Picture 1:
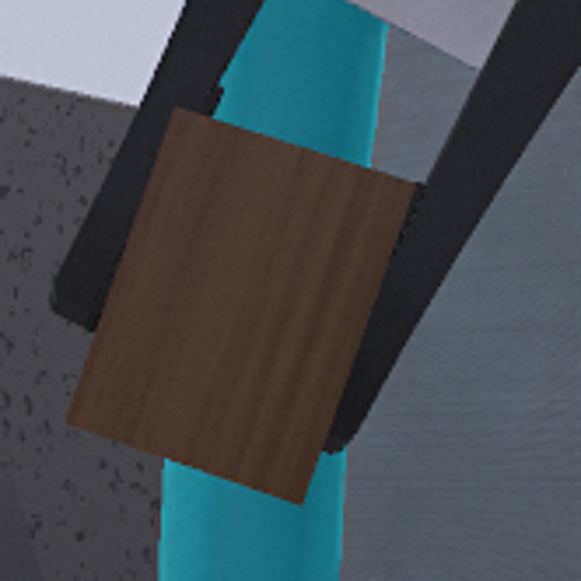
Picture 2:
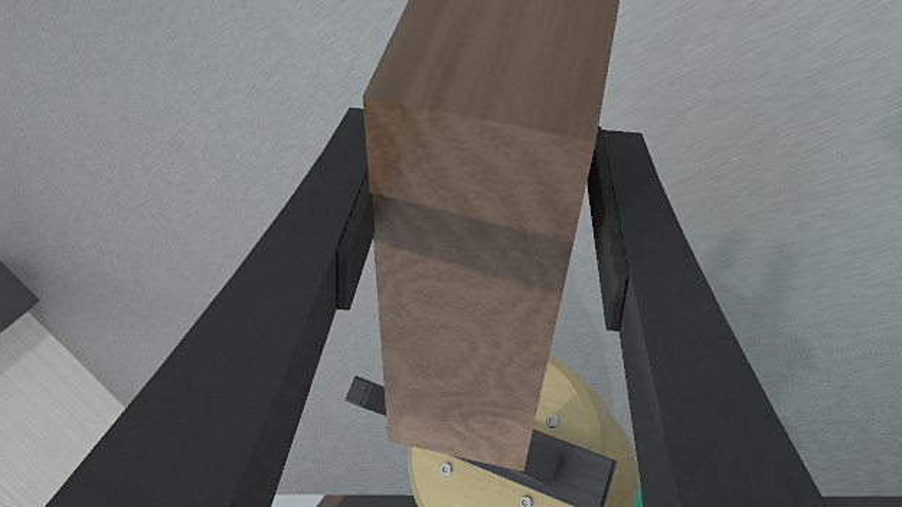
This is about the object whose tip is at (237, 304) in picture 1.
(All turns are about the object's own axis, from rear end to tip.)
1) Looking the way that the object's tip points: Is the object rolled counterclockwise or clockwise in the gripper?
Clockwise
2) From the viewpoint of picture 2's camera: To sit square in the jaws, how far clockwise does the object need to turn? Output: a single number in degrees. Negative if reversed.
-8
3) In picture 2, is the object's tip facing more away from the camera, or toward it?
Away
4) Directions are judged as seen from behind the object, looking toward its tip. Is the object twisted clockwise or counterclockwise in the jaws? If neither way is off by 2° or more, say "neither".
Clockwise
